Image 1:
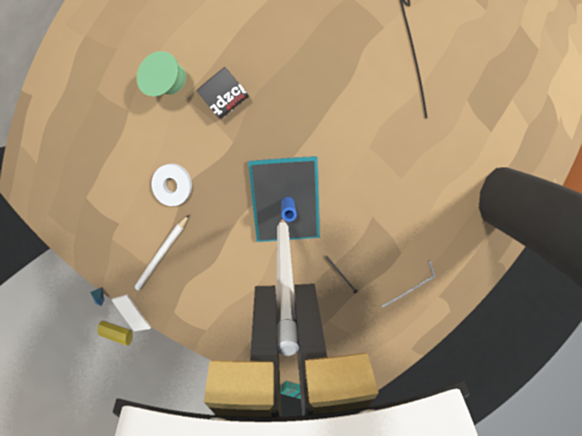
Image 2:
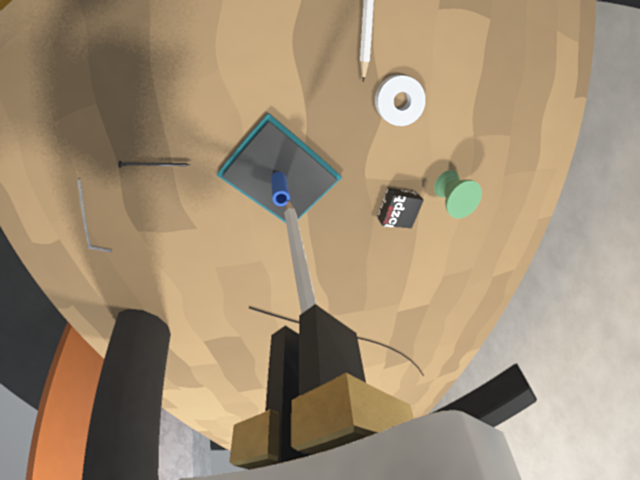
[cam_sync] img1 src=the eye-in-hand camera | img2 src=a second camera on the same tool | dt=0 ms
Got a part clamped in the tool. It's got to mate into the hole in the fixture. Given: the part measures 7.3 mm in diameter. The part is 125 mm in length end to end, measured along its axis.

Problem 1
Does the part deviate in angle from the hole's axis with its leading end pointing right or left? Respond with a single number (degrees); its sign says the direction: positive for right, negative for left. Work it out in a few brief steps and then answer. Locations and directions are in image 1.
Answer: Leading end at [282, 218]
50 mm back along its center line: [283, 248]
If it were straight, that would be at [283, 248]
The difference has a component of 0.0 px right
At about 1.75 px/mm, that's 0.0 / 1.75 = 0.0 mm
Its back end leans asin(0.0 / 50) = 0° that way
Answer: 0
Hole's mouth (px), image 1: [289, 214]
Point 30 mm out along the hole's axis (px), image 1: [290, 229]
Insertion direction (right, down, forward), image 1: [-0.04, -0.34, 0.94]
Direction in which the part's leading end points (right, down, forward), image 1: [-0.04, -0.34, 0.94]
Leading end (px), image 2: [287, 200]
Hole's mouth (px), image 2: [281, 198]
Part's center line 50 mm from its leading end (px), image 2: [297, 249]
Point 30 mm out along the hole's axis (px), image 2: [284, 223]
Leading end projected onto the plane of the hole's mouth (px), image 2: [286, 193]
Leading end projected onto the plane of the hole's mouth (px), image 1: [282, 215]
